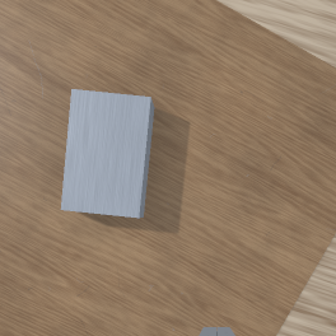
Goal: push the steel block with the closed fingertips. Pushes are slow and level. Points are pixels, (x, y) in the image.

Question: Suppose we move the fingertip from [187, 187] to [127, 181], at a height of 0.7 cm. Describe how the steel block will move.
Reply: It slides, and turns clockwise by about 25° (seen from above).

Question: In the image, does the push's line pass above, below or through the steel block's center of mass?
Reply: Below it

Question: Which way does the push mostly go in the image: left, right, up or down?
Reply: left
